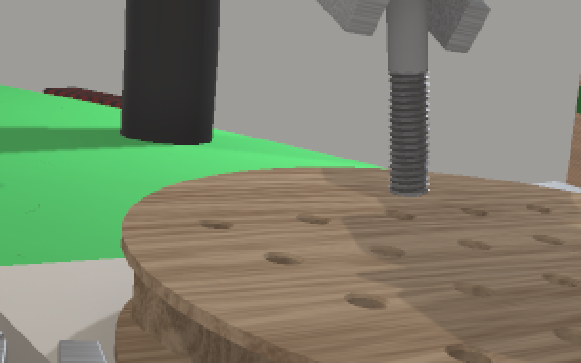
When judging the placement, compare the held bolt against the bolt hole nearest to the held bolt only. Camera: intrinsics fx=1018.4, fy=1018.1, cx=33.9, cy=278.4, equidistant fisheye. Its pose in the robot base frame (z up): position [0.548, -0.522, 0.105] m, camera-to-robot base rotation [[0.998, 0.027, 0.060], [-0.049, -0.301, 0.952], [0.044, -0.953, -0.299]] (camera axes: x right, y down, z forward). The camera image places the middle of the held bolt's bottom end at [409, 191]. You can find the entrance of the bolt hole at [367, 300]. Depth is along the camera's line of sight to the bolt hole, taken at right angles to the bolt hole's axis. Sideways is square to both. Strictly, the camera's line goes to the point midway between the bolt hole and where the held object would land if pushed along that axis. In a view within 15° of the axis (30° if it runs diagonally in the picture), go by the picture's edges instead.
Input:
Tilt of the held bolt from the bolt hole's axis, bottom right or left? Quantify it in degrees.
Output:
7° right

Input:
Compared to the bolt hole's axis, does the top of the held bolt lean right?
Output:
no

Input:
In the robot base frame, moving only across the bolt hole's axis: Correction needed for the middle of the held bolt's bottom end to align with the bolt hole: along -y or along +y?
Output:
+y

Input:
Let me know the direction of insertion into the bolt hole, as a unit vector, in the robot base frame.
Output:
[0.00, 0.00, -1.00]

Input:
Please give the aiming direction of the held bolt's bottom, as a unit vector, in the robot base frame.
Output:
[0.13, 0.01, -0.99]

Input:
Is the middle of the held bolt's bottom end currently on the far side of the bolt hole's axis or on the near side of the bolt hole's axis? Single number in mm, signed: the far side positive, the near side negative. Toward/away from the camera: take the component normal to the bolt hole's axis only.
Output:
-7

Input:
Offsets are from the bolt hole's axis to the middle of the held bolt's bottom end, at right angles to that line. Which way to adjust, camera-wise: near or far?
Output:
Far.

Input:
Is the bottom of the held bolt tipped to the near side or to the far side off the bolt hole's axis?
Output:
far side

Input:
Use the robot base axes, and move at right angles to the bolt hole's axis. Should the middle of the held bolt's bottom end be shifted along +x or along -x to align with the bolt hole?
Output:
-x

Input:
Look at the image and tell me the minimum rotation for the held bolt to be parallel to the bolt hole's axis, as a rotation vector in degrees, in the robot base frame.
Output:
[-1, 8, 0]
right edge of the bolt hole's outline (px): [387, 303]
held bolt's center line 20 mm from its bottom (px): [408, 89]
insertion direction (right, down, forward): [-0.04, 0.95, 0.30]
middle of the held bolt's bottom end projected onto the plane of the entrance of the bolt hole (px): [391, 314]
